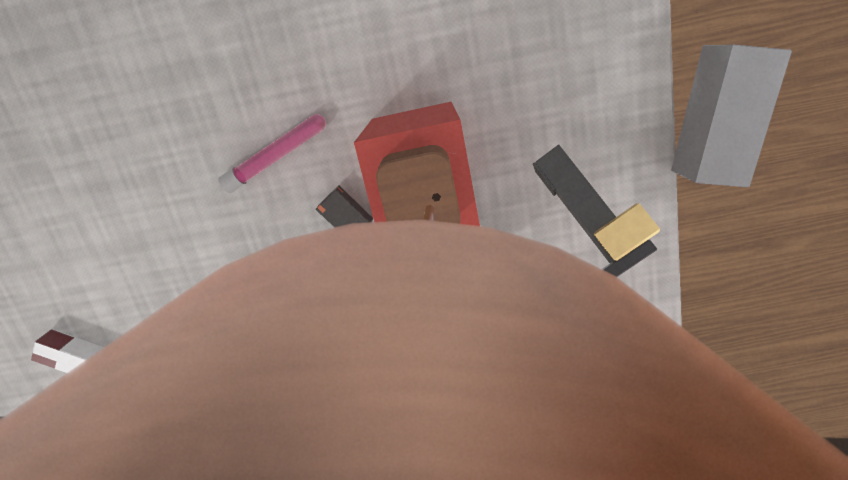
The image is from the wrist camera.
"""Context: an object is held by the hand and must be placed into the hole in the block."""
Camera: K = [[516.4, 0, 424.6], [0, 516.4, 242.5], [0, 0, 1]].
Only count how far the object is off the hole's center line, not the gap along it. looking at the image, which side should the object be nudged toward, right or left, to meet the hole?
right
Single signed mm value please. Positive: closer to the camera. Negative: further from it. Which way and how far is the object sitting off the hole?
1.0
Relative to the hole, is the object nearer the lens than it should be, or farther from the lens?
Nearer
